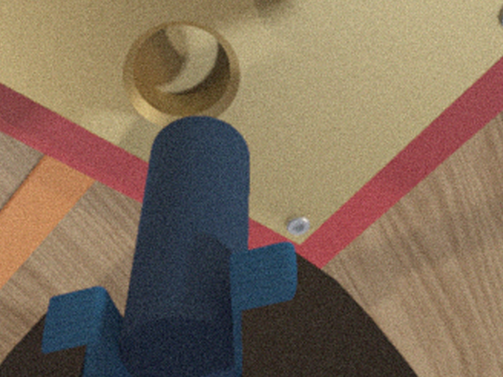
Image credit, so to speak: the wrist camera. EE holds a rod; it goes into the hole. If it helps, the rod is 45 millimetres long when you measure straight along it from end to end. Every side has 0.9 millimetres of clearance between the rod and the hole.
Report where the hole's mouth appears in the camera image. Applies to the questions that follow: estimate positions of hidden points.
(181, 78)
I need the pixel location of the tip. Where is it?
(200, 158)
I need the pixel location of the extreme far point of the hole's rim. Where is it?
(182, 121)
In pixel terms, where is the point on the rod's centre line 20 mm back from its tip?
(193, 235)
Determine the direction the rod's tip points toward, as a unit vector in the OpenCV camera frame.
[0.07, -0.77, 0.63]
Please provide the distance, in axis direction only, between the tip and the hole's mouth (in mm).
24
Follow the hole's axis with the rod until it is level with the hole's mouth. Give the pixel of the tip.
(198, 87)
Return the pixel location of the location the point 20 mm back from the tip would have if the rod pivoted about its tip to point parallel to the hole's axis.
(201, 232)
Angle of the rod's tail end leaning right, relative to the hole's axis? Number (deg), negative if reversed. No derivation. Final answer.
-4
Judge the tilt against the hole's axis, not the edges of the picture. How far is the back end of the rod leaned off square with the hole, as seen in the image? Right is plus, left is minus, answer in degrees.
-4°
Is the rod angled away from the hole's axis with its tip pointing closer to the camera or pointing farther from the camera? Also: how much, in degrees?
1° closer
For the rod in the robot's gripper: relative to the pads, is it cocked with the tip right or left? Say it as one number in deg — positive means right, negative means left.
4
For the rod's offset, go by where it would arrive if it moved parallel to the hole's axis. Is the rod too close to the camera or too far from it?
Too far
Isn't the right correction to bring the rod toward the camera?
Yes
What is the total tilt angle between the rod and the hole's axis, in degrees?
4
